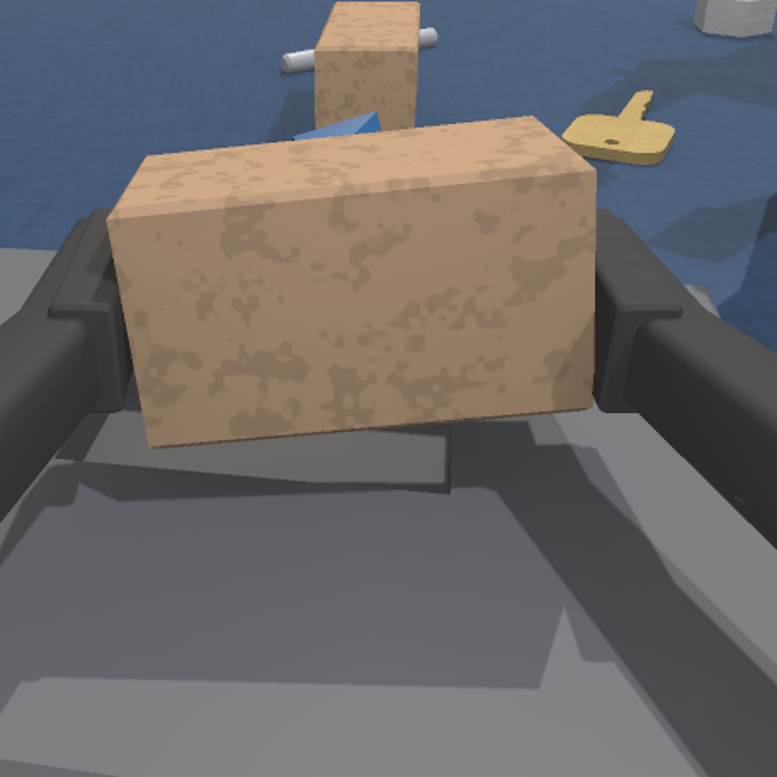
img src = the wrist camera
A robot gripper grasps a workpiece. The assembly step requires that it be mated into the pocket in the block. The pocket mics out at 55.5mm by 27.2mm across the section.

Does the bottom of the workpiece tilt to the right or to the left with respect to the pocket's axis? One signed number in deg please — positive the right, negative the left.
5
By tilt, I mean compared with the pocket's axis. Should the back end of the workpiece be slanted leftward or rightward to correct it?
It should be slanted rightward.
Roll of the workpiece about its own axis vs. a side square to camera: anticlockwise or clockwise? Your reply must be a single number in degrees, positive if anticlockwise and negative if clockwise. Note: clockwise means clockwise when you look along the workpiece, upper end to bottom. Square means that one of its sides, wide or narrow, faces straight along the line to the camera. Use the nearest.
1
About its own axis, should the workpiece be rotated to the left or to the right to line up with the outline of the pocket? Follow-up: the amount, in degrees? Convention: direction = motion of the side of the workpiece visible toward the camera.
Left, 10°
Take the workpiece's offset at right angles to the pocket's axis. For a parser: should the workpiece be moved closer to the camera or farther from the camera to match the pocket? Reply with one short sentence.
It should be moved farther from the camera.
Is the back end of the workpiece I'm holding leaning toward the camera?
No.
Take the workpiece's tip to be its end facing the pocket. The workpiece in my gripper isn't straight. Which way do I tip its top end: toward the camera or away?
Toward the camera.
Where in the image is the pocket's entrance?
(264, 416)
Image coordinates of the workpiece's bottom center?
(362, 383)
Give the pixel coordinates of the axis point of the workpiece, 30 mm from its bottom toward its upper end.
(343, 171)
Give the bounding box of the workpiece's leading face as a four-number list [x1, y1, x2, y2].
[158, 328, 582, 448]
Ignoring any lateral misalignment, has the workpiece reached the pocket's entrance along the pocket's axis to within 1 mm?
No
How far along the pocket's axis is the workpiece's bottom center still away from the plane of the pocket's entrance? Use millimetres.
10.9 mm
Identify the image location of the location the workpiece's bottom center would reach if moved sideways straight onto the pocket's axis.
(261, 355)
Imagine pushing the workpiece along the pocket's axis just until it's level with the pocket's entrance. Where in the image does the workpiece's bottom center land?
(361, 447)
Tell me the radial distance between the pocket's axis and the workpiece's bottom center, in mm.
16.0 mm
